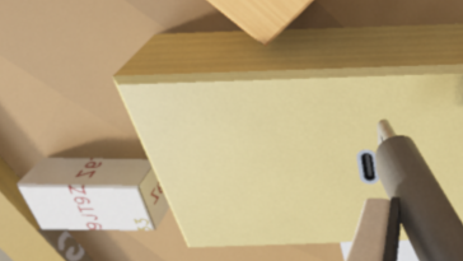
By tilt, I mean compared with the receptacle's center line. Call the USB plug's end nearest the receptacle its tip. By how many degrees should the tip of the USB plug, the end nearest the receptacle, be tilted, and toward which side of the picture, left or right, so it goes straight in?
23° to the right

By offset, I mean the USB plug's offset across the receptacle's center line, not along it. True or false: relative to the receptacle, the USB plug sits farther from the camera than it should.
False

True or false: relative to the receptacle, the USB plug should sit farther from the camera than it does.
True

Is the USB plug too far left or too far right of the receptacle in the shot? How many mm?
Right, 2.1 mm
